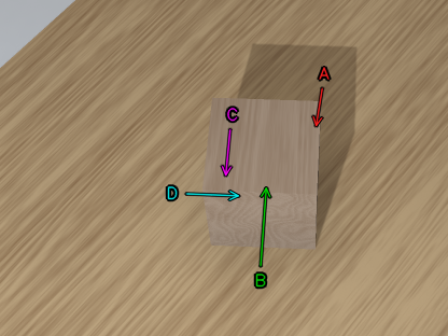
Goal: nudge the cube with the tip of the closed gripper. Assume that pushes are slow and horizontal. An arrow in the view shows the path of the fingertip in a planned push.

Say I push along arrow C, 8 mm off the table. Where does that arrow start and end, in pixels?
From (230, 129) to (225, 175)

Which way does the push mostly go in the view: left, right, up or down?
down

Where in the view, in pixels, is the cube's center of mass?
(264, 174)

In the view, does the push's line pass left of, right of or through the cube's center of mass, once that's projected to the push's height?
Left of it

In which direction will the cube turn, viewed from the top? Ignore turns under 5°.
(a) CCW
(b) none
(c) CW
a
